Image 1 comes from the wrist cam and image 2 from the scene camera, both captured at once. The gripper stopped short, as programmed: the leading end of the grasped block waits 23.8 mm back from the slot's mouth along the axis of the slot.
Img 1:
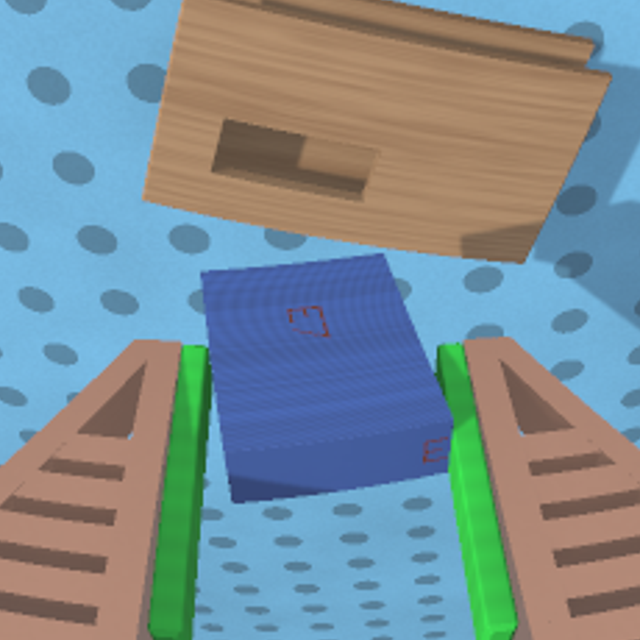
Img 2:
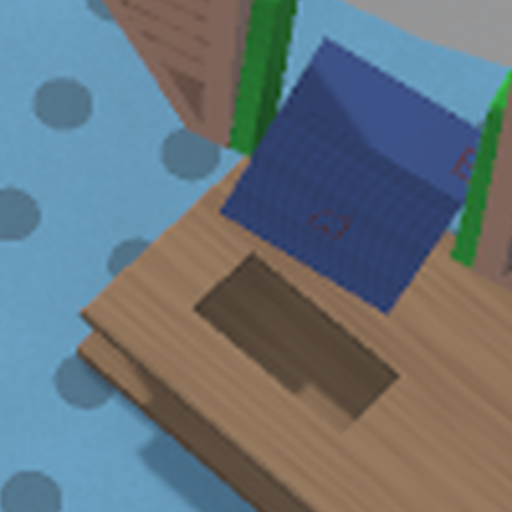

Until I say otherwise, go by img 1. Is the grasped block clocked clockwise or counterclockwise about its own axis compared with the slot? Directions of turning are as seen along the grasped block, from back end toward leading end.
counterclockwise
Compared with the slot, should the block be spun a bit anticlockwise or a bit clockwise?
clockwise
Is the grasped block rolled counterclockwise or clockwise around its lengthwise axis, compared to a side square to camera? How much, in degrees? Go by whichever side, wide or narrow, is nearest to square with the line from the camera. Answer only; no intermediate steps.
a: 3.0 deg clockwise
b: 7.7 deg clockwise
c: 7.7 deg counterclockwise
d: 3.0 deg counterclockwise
b
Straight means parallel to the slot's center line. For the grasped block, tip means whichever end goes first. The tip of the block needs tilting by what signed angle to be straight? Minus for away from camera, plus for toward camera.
+5.2°
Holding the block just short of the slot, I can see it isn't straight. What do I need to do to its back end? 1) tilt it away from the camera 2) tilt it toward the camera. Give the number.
1
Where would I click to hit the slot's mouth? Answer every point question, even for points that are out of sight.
(295,162)
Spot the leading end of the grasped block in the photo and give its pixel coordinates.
(294,291)
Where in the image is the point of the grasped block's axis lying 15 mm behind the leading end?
(320,389)
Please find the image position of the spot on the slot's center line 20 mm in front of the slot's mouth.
(293,270)
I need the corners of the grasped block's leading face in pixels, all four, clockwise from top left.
(200,270), (383,252), (382,306), (207,325)
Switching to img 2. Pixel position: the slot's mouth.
(296,342)
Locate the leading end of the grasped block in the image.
(321,233)
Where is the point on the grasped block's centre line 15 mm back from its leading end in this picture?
(364,165)
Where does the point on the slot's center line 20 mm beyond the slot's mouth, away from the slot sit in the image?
(313,254)
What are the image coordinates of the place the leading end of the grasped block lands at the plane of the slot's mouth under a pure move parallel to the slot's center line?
(299,338)
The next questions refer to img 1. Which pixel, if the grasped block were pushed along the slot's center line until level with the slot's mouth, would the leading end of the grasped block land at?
(296,159)
